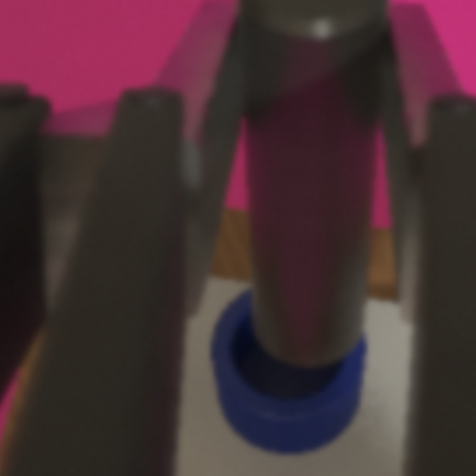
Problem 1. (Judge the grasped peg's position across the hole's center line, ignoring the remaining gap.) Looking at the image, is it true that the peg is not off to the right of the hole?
No
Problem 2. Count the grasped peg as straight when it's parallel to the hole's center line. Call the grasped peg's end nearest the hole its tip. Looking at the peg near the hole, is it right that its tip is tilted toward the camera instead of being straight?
Yes
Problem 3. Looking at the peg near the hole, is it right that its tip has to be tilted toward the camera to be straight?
No
